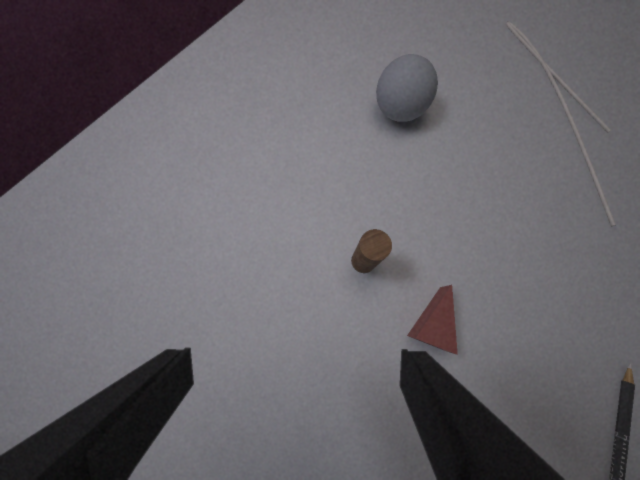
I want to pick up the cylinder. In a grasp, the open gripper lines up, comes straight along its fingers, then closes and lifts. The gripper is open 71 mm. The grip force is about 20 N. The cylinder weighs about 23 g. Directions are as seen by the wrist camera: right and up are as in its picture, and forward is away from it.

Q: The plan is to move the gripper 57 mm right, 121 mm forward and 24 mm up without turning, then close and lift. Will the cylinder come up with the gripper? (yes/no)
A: no
